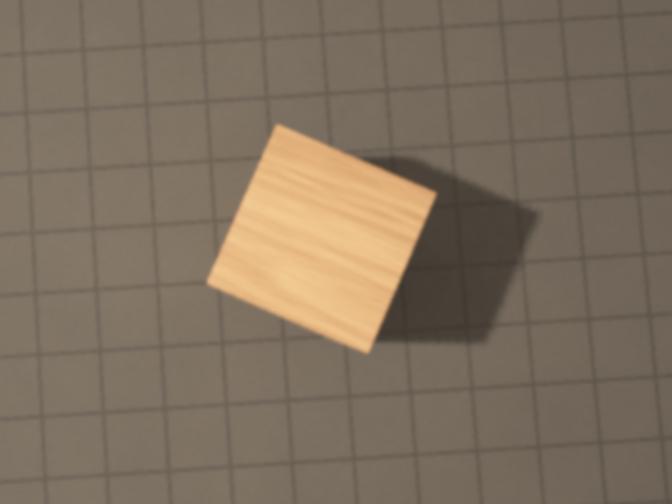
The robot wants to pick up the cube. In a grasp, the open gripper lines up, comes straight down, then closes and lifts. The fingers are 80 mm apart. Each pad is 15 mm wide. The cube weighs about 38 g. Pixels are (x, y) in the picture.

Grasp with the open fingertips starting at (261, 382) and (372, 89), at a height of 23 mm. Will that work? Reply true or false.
true
